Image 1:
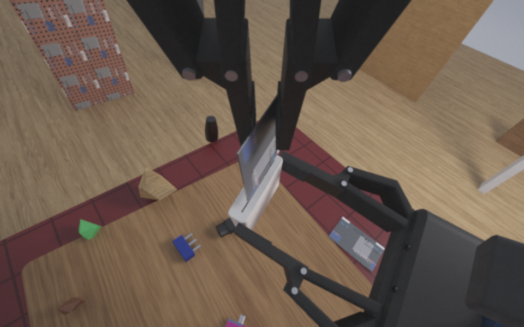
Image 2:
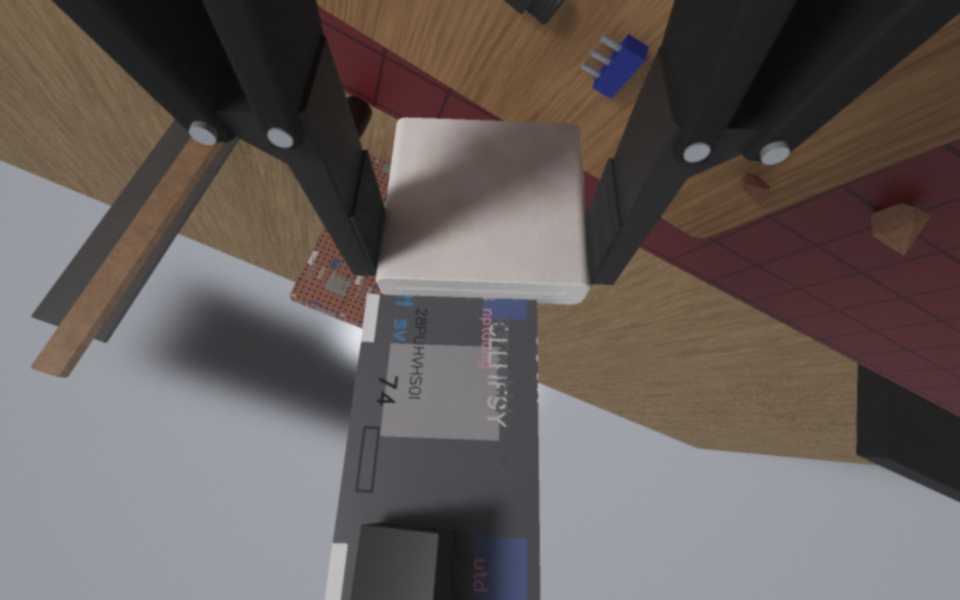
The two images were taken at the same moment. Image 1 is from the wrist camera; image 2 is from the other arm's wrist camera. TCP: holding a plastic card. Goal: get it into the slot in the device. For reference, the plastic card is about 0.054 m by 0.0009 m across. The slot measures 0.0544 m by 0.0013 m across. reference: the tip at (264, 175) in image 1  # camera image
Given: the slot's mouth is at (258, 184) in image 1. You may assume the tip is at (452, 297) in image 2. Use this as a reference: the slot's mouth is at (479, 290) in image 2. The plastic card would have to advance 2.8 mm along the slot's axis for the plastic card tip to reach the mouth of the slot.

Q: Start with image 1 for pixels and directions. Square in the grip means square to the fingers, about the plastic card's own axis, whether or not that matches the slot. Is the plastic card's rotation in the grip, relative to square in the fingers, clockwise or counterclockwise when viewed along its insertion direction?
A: Clockwise
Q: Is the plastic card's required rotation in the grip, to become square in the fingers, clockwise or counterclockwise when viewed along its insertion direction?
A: Counterclockwise
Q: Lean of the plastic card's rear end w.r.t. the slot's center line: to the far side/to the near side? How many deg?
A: 0 degrees
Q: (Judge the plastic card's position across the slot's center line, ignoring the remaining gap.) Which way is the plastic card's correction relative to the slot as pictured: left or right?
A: Left
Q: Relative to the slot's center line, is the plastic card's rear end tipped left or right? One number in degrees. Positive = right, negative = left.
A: 0
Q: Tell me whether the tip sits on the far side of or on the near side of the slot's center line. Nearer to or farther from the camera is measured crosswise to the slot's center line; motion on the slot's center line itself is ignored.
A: far side
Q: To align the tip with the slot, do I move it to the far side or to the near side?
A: near side
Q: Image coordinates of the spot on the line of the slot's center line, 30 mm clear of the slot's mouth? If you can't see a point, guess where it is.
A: (257, 170)
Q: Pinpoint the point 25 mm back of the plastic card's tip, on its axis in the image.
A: (264, 162)
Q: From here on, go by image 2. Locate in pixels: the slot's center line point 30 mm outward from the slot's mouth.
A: (475, 383)
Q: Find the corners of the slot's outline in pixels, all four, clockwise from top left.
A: (398, 286), (561, 292), (560, 294), (398, 288)
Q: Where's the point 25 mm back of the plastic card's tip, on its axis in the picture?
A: (447, 375)
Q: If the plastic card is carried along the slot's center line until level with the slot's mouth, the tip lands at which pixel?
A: (452, 288)
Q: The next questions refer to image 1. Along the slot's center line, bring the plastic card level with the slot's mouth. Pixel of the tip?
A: (264, 176)
